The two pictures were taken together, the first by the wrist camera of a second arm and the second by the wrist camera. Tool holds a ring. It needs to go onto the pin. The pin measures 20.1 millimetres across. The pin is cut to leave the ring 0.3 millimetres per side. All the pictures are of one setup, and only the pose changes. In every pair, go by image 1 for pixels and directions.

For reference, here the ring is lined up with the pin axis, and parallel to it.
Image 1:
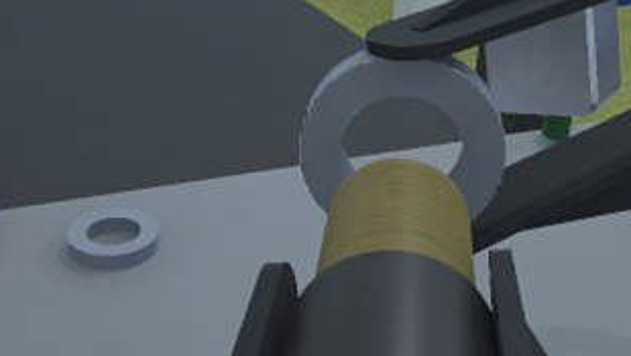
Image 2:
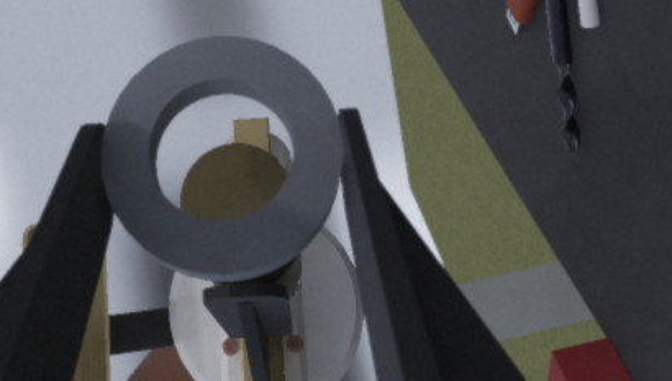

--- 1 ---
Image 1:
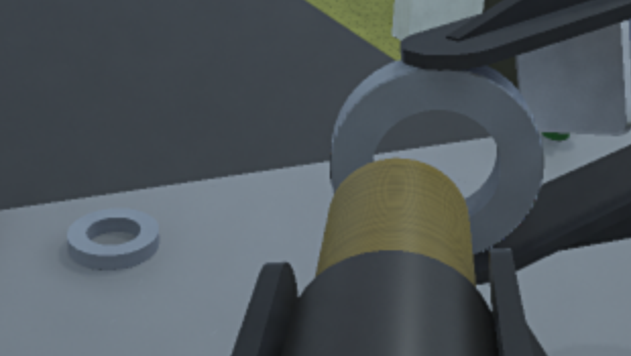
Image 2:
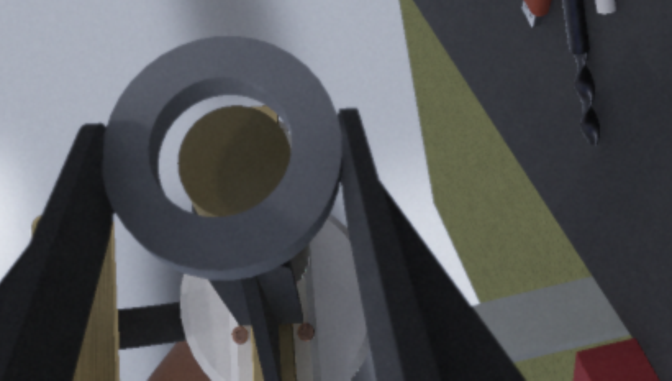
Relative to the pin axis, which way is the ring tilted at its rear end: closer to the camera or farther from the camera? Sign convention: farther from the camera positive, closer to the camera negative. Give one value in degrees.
-2
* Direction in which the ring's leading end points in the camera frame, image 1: [-0.01, 0.37, -0.93]

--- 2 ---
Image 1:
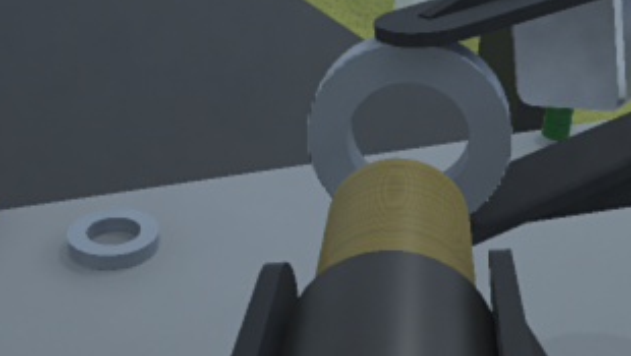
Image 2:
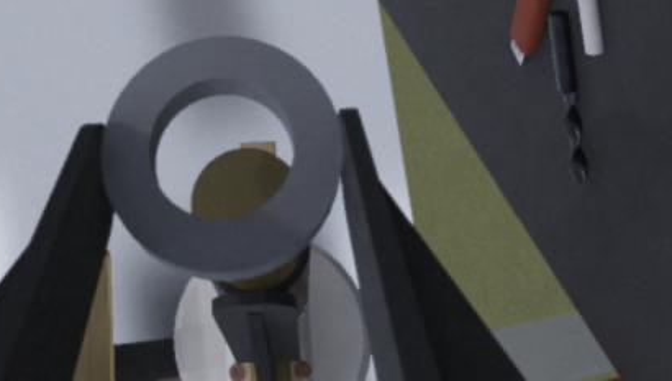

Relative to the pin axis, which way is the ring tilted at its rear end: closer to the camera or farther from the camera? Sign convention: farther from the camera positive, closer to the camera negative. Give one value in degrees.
0
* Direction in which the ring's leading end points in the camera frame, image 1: [-0.07, 0.33, -0.94]

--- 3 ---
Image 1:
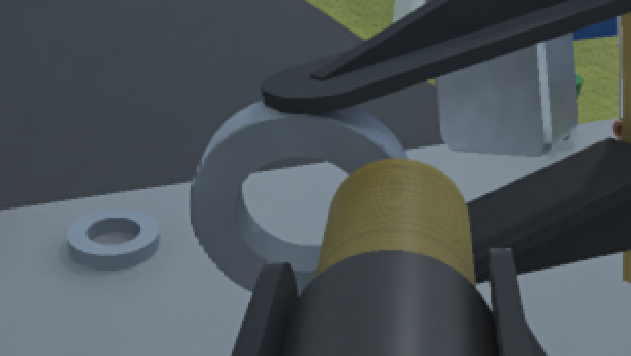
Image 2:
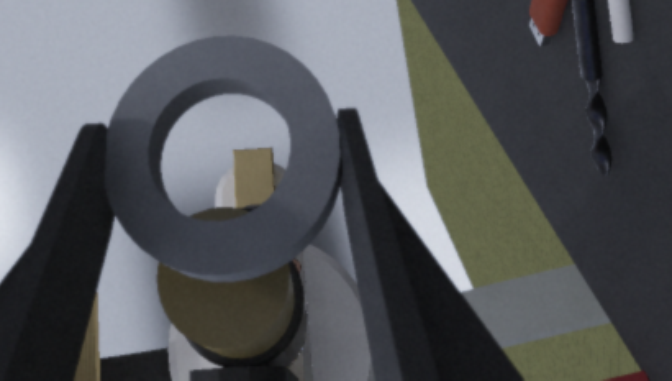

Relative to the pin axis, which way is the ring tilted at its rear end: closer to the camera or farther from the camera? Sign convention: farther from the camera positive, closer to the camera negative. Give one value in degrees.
-6
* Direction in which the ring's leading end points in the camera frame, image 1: [-0.03, 0.44, -0.90]

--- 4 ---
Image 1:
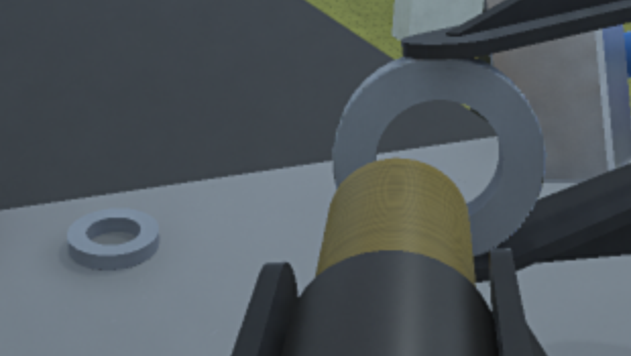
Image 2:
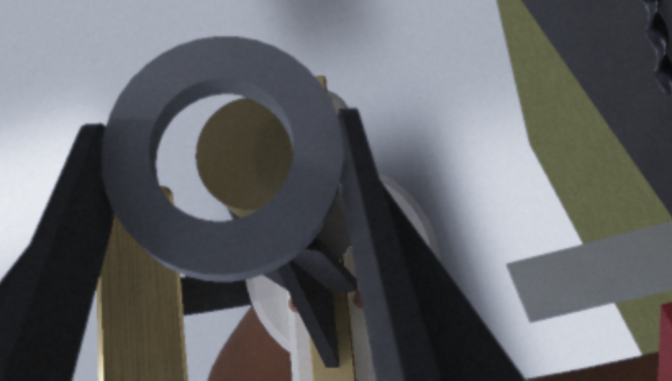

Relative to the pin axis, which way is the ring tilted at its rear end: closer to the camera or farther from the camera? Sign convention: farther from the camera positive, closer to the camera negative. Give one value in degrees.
9
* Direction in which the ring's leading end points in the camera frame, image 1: [-0.02, 0.19, -0.98]

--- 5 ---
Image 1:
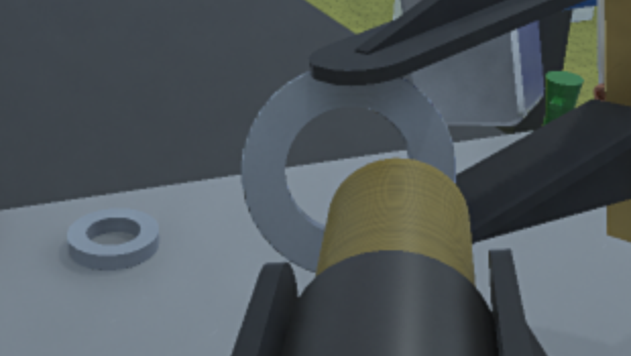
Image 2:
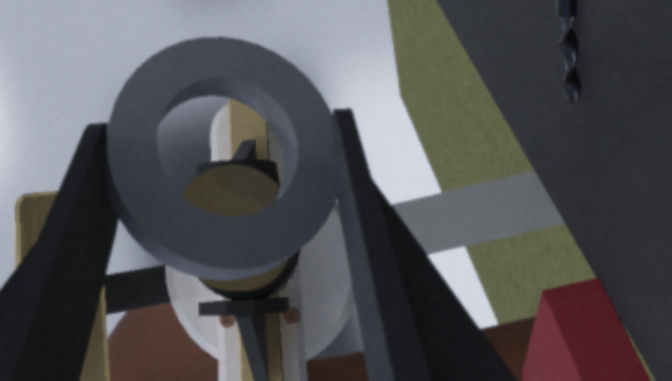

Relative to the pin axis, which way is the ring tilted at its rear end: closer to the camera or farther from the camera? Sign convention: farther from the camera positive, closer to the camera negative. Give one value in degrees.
20
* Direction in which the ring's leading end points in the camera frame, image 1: [0.11, 0.02, -0.99]
